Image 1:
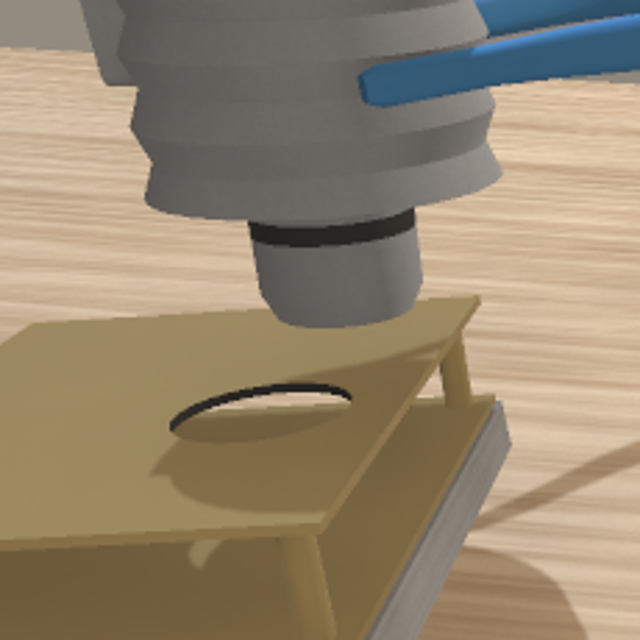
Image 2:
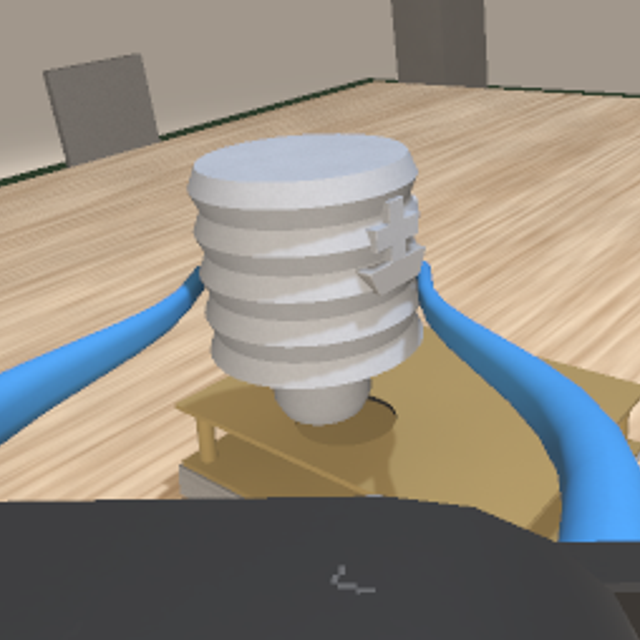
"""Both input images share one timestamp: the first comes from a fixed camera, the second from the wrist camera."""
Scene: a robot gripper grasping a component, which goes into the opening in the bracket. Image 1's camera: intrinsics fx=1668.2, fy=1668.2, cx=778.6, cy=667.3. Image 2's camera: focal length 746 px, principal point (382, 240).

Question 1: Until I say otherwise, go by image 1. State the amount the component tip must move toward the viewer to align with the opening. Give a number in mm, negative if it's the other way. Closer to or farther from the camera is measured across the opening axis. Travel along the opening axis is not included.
+1
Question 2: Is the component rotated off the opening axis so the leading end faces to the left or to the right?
Left
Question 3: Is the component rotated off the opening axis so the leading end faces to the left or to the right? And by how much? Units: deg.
Left, 2 degrees
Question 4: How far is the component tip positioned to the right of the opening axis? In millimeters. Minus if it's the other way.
+15
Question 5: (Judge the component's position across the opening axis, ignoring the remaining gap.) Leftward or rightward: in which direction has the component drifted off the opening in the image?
Rightward
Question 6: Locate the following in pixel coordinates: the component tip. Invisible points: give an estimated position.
(346, 309)
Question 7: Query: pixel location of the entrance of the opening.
(261, 411)
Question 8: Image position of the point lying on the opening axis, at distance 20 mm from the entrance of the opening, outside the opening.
(232, 278)
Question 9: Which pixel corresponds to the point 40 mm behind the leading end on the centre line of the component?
(303, 22)
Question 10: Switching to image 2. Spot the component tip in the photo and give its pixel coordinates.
(324, 402)
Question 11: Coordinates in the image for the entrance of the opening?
(346, 418)
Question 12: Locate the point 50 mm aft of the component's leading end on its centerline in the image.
(306, 206)
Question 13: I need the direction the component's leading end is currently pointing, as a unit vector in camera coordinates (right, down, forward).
[0.05, 0.94, 0.33]
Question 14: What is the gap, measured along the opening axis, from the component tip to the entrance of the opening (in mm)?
13 mm
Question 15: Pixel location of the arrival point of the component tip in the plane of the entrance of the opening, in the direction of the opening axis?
(327, 448)
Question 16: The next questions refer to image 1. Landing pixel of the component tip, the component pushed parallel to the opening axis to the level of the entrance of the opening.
(362, 394)
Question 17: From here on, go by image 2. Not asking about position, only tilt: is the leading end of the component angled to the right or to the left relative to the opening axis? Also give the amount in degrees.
Right, 1 degree
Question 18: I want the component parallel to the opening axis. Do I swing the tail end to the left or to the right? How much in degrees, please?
Right, 1 degree
